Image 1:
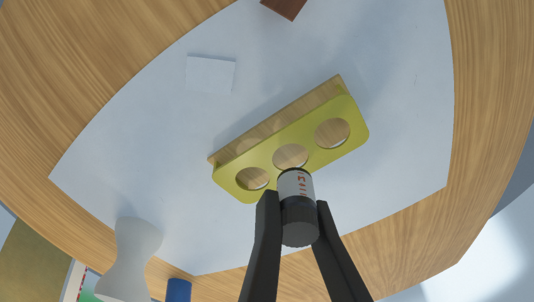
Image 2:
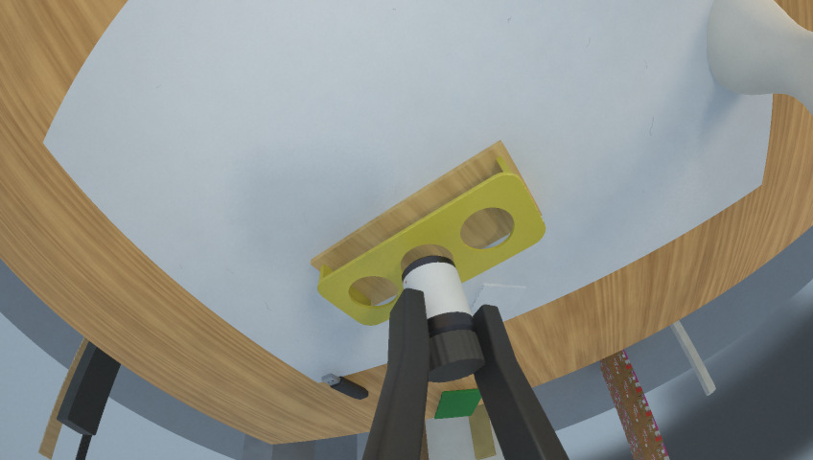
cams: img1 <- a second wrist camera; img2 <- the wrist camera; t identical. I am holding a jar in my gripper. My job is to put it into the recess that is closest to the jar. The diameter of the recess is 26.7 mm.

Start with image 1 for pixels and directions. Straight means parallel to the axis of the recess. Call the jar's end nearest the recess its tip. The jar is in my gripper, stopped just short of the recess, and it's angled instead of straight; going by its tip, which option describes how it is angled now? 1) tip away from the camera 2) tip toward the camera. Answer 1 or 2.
1

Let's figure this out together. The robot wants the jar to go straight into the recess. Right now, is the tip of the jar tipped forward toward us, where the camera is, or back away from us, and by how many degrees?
Back away from us, 9 degrees.

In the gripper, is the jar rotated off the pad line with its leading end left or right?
Right

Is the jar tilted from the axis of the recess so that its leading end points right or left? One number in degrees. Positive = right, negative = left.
5

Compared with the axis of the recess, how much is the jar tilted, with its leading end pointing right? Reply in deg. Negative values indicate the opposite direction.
5

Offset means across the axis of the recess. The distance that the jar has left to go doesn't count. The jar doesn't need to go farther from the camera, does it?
No, it doesn't.
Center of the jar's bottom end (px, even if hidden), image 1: (294, 179)
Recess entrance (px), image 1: (290, 158)
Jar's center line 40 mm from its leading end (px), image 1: (297, 223)
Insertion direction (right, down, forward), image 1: [-0.06, -0.63, 0.78]
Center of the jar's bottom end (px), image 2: (427, 270)
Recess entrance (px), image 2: (427, 264)
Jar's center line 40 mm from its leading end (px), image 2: (449, 350)
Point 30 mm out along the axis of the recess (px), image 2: (434, 312)
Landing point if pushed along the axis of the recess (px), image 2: (424, 251)
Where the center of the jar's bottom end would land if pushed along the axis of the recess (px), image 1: (291, 167)

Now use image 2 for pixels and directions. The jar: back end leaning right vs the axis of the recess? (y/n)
Yes

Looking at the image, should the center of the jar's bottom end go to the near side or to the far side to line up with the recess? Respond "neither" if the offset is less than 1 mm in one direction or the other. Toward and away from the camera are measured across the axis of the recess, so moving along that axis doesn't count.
Far side

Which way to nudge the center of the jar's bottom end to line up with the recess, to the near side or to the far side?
Far side
